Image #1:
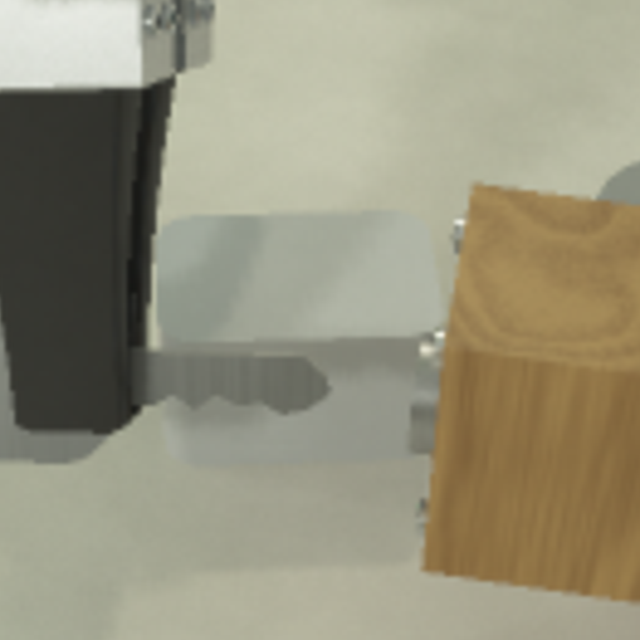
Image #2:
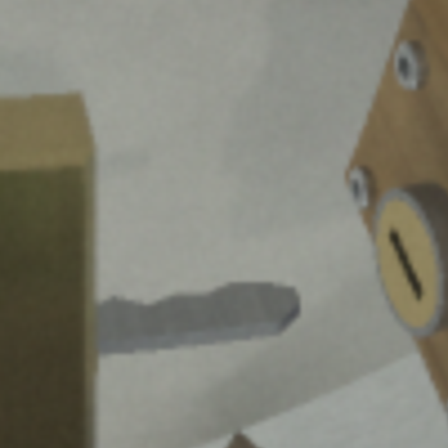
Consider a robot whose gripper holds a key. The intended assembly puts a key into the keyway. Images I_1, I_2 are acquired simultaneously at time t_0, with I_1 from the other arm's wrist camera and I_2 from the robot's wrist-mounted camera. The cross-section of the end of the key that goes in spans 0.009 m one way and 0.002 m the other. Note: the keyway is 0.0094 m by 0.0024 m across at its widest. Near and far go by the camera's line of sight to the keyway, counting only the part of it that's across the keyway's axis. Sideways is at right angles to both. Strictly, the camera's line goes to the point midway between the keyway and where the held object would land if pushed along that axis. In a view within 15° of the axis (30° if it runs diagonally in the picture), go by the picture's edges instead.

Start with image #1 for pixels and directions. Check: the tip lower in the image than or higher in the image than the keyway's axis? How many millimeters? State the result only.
Lower, 1 mm

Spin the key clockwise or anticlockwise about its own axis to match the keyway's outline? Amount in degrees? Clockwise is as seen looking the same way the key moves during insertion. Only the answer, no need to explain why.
Clockwise, 28°

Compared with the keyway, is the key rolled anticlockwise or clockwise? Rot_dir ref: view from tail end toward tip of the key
Anticlockwise

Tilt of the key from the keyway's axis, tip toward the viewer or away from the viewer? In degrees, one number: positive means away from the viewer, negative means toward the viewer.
-3

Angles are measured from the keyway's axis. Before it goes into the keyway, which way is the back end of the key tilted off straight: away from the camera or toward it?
The back end is tilted 3° away from the camera.

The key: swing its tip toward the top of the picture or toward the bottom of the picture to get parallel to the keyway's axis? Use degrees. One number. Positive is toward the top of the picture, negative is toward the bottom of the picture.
-6

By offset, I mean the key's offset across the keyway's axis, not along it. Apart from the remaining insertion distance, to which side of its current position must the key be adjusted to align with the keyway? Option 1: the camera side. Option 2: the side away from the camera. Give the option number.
2

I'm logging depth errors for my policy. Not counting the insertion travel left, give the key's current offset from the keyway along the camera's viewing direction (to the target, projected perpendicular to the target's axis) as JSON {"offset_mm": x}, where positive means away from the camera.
{"offset_mm": -1}
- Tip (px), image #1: [327, 386]
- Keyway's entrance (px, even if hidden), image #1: [416, 391]
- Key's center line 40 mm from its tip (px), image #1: [59, 378]
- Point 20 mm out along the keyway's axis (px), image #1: [279, 373]
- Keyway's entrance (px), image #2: [406, 263]
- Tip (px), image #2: [297, 301]
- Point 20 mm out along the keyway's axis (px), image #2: [234, 305]
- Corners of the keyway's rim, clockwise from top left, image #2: [394, 224], [424, 292], [418, 303], [388, 235]
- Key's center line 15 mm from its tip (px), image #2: [158, 318]
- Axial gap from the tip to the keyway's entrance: 13 mm
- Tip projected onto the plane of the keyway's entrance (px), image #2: [403, 273]
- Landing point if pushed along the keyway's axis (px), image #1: [415, 398]

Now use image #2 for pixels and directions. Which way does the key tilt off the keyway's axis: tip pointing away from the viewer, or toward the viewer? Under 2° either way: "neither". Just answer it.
Toward
